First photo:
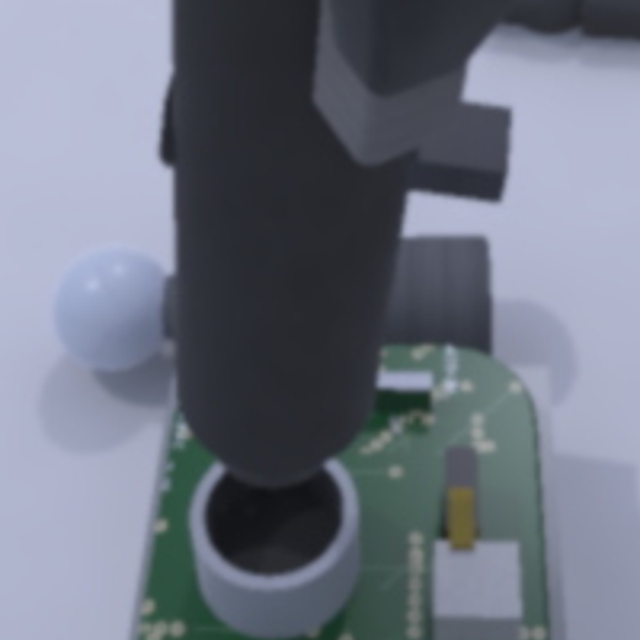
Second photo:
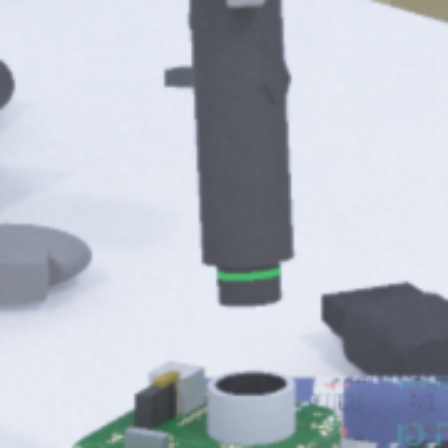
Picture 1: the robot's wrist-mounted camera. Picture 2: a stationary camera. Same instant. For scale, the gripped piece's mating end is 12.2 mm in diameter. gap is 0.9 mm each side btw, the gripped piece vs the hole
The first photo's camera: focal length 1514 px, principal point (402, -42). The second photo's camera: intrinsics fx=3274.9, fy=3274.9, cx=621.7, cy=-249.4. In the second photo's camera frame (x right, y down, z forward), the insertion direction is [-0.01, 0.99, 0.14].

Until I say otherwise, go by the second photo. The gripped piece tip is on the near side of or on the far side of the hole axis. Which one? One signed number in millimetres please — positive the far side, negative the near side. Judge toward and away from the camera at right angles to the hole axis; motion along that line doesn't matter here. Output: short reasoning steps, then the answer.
The second photo: bottom at (250, 302), hole at (251, 384)
The first photo: bottom at (273, 427), hole at (274, 511)
Let g be the gap along the axis, d the offset away from the second photo's camera, and s the offset to the right in the second photo
s ≈ -0.1 mm
In the second photo it looks 15.3 mm out along the axis: 0.95 g + 0.32 d = 15.3
In the first photo it looks 7.1 mm out along the axis: 0.54 g - 0.79 d - 0.29 s = 7.1
Solving: g = 15.5 mm, d = 1.7 mm
=> 1.7

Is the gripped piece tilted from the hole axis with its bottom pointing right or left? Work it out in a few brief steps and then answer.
Bottom at (250, 302)
50 mm back along its center line: (237, 39)
If it were straight, that would be at (249, 44)
The difference has a component of 11.6 px left
At about 5.34 px/mm, that's 11.6 / 5.34 = 2.2 mm
Its top leans asin(2.2 / 50) = 3° that way, so its bottom points right
=> Right

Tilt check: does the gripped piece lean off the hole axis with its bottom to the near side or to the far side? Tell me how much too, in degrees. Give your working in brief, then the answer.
If it were straight, the gripped piece would be seen about 73° from end-on
It's seen about 80° from end-on
Its top leans 80 - 73 = 7° to the far side, so its bottom points to the near side
=> 7° to the near side
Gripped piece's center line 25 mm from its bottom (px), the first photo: (285, 268)
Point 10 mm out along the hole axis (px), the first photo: (268, 451)
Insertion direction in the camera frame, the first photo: [0.01, 0.79, 0.61]
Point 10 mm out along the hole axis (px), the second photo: (251, 333)
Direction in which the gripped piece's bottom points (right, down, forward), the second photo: [0.05, 1.00, 0.01]
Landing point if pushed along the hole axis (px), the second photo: (250, 381)
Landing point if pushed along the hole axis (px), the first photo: (282, 523)

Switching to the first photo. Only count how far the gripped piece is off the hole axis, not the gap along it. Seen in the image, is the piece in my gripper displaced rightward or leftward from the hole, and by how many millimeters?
Rightward, 0.7 mm

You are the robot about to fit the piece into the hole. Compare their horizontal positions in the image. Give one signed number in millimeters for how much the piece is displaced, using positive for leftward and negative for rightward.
-0.7 mm
